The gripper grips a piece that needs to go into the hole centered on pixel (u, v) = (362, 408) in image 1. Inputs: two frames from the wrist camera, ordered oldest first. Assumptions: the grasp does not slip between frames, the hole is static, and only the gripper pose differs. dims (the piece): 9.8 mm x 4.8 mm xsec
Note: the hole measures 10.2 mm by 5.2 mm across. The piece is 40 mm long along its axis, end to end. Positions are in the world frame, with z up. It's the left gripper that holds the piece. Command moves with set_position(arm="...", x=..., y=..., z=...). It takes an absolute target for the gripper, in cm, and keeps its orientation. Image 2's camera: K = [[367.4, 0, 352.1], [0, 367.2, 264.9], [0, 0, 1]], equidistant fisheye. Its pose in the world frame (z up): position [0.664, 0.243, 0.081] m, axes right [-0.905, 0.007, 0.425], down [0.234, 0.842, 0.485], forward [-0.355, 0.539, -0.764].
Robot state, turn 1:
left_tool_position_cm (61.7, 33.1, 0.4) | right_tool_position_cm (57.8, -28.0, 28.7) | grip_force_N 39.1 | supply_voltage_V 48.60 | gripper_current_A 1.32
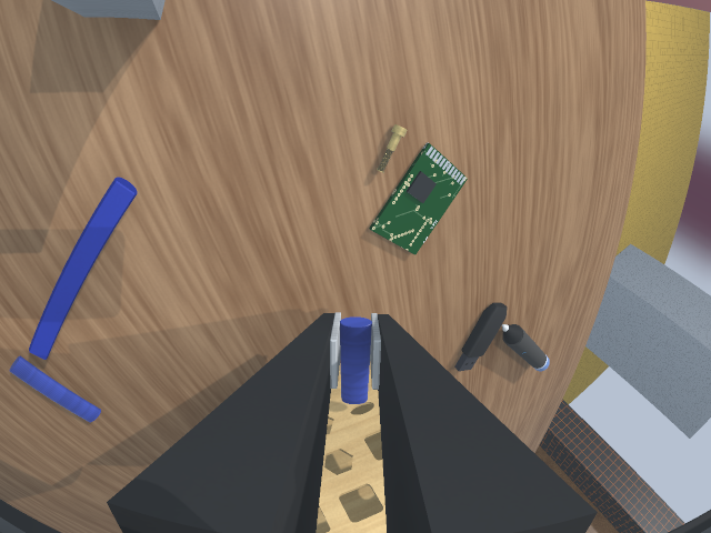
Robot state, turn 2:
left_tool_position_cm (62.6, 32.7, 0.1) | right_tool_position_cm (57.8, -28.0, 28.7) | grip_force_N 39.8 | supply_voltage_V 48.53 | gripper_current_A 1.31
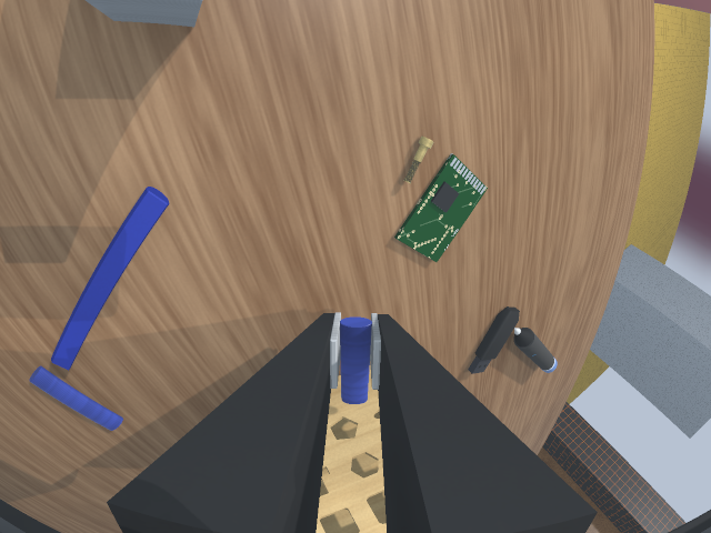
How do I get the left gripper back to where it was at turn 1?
set_position(arm="left", x=61.7, y=33.1, z=0.4)
